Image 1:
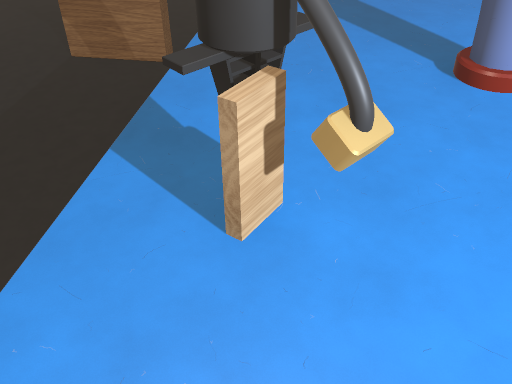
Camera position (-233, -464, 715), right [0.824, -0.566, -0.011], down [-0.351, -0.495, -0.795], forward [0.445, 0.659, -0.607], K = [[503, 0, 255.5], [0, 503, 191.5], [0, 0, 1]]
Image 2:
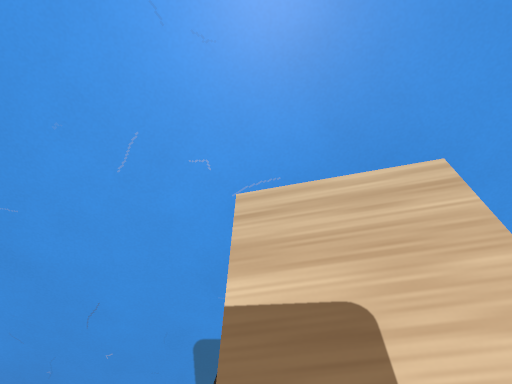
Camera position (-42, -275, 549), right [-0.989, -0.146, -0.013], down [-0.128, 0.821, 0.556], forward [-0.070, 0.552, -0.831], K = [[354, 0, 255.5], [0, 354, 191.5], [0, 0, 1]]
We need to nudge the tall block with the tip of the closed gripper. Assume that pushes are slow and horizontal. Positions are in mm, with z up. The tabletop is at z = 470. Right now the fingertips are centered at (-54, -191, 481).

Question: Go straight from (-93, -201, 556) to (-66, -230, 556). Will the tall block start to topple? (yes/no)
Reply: yes

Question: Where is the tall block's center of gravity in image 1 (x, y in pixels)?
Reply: (254, 156)
